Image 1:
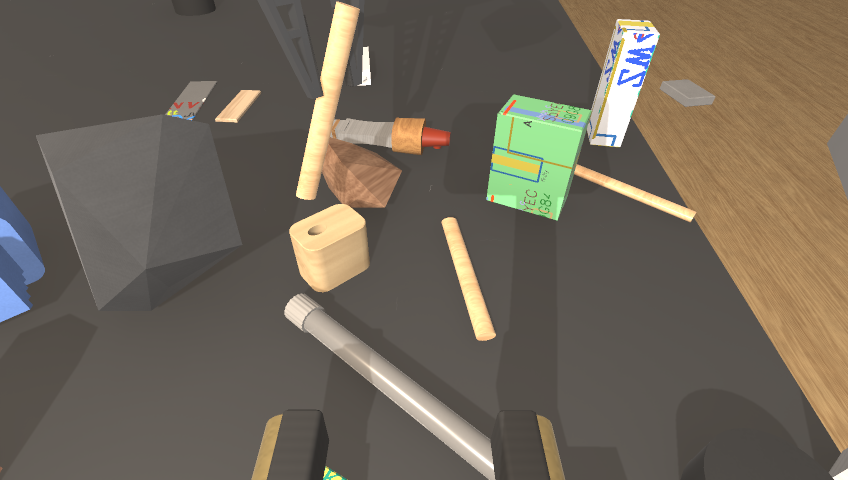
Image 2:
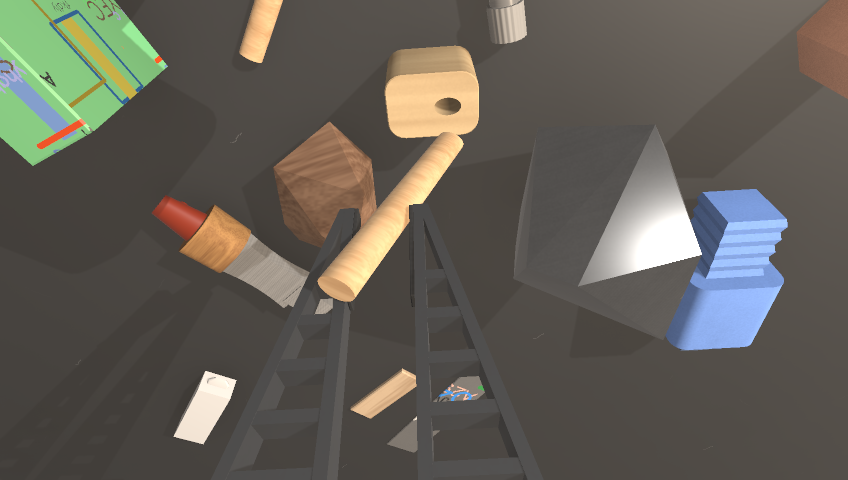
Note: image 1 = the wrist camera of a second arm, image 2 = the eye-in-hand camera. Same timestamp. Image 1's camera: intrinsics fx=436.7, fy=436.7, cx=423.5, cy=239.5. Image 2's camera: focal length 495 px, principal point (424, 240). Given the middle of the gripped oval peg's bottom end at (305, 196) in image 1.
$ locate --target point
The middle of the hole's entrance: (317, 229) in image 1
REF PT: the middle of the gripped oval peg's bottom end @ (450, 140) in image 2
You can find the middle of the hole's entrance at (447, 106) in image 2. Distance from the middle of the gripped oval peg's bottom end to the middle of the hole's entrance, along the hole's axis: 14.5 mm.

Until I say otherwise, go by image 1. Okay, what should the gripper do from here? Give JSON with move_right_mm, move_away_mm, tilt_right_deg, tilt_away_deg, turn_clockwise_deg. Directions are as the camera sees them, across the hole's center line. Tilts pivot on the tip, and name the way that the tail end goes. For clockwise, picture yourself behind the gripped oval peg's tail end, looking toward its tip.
{"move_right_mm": 1.8, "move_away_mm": -4.0, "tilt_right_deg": -21, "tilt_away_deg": -5, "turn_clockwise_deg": -18}
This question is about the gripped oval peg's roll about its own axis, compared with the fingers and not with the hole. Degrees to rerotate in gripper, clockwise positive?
-19°
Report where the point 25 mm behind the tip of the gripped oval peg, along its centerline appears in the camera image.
(319, 137)
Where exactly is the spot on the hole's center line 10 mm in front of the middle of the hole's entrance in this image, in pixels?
(313, 210)
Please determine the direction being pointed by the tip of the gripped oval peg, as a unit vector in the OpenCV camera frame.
[-0.32, 0.81, 0.48]
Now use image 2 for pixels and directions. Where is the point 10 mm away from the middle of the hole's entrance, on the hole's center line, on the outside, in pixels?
(449, 120)
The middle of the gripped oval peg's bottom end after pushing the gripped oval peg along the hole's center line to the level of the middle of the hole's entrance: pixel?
(448, 119)
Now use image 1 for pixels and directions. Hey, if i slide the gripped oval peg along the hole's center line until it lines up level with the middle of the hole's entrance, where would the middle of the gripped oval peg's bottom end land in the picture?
(311, 224)
